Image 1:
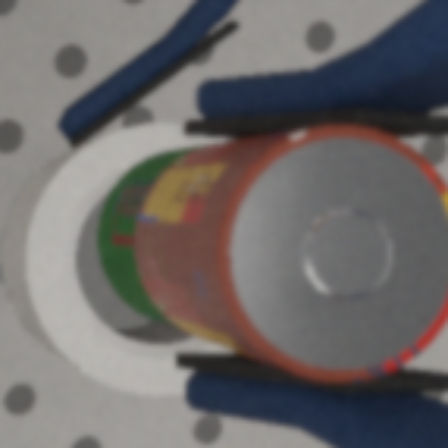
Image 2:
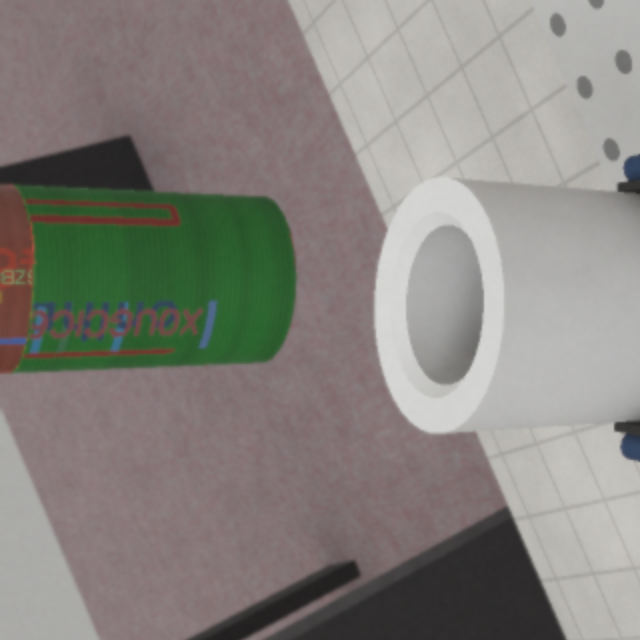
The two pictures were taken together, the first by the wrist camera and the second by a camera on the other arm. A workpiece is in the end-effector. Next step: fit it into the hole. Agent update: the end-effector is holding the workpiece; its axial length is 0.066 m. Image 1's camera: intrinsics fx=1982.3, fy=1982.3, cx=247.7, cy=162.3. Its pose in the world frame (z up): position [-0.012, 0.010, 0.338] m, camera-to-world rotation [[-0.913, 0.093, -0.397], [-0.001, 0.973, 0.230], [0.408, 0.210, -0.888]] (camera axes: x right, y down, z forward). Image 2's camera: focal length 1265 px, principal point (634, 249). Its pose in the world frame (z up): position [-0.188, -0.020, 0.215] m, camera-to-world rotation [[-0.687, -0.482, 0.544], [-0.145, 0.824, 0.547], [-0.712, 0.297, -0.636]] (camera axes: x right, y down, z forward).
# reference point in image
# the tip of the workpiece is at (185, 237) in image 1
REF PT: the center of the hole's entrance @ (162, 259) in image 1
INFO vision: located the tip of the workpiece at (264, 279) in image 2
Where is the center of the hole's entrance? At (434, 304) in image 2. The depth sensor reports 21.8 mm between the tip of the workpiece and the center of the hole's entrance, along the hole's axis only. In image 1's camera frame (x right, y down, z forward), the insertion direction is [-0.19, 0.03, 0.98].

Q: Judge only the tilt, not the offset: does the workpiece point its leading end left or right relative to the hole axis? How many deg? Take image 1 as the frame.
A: 1° left

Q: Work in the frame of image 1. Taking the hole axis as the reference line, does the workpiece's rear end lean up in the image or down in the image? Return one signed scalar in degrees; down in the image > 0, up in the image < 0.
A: 1

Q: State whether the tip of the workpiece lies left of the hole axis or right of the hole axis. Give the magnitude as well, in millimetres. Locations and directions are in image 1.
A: 0.9 mm left

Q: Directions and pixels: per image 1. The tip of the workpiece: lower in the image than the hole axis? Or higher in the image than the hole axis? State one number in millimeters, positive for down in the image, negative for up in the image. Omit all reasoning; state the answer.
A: -2.5

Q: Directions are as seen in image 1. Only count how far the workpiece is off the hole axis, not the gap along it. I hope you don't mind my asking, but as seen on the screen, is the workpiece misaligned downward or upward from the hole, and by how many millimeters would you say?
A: Upward, 2.5 mm
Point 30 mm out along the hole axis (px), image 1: (207, 263)
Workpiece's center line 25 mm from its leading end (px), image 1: (233, 242)
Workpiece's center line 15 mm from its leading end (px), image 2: (123, 279)
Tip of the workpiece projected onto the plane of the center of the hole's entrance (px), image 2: (438, 283)
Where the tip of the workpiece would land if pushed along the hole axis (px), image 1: (154, 237)

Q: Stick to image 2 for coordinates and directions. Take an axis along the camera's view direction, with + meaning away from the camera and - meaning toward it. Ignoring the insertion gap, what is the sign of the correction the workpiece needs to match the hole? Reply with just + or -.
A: +

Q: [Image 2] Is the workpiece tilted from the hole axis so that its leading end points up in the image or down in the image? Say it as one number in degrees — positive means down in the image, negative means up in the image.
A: -1
